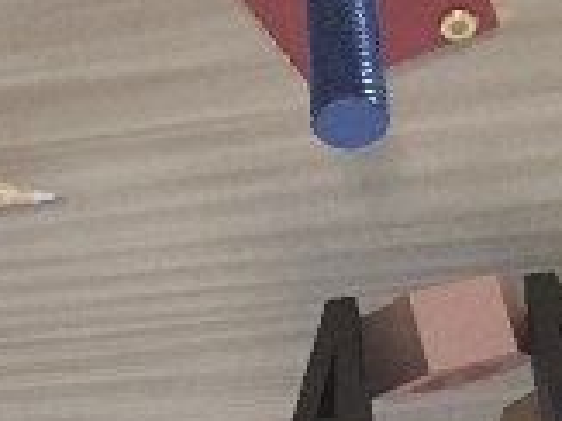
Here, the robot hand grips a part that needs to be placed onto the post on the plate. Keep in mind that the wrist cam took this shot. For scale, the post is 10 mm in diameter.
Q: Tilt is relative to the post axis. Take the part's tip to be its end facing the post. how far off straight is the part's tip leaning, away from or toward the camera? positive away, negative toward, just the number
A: -18°

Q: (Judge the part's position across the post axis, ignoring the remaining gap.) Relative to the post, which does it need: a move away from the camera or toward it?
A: away

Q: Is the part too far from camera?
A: No

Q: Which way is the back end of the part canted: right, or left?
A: It's canted right.

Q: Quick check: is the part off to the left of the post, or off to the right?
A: It's off to the right.

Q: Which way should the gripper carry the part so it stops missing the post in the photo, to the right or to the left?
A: It should carry it to the left.
